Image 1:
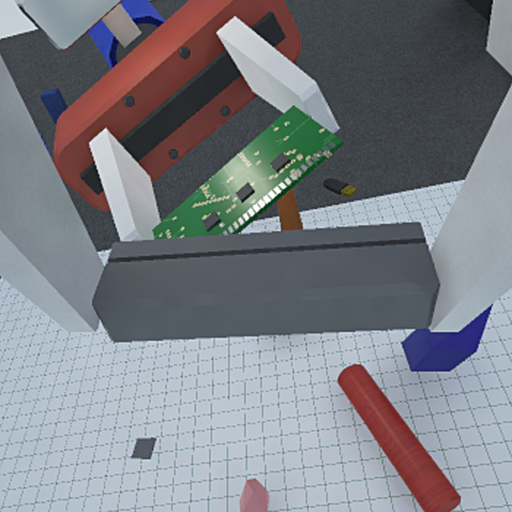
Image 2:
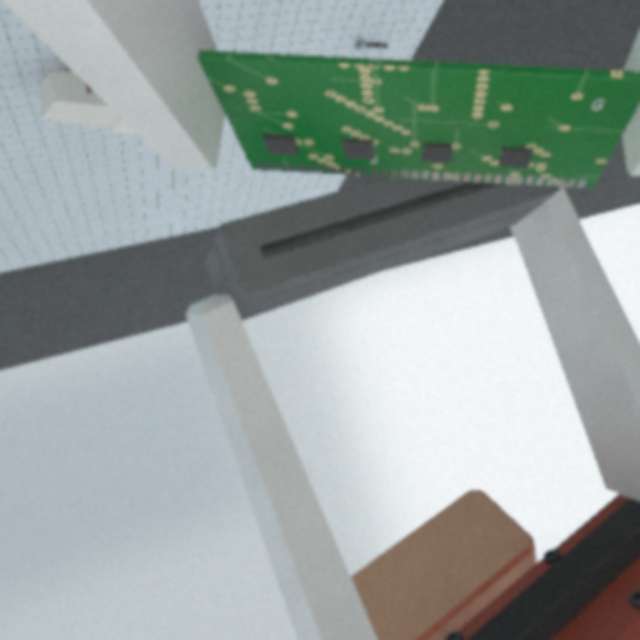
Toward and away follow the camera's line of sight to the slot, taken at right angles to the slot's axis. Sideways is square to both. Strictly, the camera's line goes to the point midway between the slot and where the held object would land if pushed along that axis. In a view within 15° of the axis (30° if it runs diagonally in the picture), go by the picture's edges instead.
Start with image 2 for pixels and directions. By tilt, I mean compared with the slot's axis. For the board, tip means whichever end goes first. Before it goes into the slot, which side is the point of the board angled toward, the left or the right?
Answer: It's angled toward the right.
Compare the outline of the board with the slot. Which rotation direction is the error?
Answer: Clockwise
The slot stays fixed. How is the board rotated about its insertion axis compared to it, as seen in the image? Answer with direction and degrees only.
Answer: clockwise 29 degrees
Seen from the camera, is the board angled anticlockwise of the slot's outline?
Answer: No
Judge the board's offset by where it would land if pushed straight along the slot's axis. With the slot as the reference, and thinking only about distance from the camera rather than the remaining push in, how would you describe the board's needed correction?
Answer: Further from the camera
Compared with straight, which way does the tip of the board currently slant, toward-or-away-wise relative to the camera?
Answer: Away from the camera
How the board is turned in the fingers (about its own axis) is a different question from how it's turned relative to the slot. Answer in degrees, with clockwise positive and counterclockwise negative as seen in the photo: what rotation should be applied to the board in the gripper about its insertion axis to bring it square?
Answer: -3°
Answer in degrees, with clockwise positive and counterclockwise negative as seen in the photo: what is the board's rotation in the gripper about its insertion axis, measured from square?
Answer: +3°
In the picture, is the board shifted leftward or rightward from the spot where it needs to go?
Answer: It's shifted leftward.
